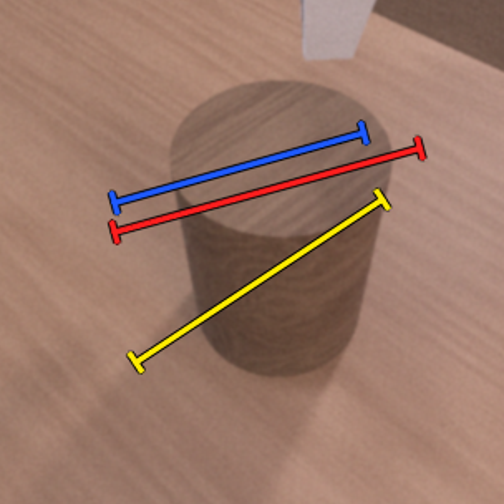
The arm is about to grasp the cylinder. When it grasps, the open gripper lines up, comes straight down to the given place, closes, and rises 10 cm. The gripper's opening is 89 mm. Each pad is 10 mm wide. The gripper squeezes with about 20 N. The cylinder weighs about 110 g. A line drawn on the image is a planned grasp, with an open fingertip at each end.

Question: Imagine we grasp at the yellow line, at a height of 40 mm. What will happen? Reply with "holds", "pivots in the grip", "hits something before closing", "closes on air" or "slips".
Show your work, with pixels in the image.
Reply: Open fingertips: (135, 362) and (382, 199)
Way in: clear.
The fingers overlap it by 33 mm from their tips.
Width at the pads: 55 mm
Once gripped, the pads press on it about 10° from head-on.
Weight: about 110 g
Center of mass: (279, 238), 11 mm horizontally from the middle of where it's gripped
The pads can hold that.
Answer: holds
